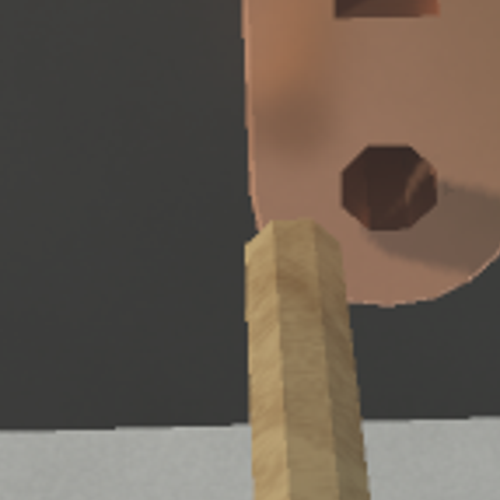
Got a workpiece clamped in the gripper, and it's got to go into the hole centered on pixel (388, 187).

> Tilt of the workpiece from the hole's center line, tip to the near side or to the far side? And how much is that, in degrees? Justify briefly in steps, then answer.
If it were straight, the workpiece would be seen about 29° from end-on
It's seen about 29° from end-on
Its tail end leans 29 - 29 = 0°
Answer: 0 degrees
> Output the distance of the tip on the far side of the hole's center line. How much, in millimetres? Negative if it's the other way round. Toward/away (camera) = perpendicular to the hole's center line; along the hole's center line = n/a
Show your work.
Tip at [293, 261], hole at [388, 187]
Gap along the axis ≈ 11.3 mm
Pushed straight in, it lands at [293, 188]
Its miss has a component of 3.4 px to the near side
Scale that way ≈ 11.6 px/mm
Offset = 3.4 / 11.6 = 0.3 mm
Answer: -0.3
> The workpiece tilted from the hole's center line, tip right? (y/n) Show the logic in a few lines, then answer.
Tip at [293, 261]
20 mm back along its center line: [304, 417]
If it were straight, that would be at [292, 417]
The difference has a component of 12.1 px right
At about 15.83 px/mm, that's 12.1 / 15.83 = 0.8 mm
Its tail end leans asin(0.8 / 20) = 2° that way, so its tip points left
Answer: No
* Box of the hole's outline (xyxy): [340, 144, 436, 230]
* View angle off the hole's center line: 28 degrees
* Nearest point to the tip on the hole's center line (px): [395, 260]
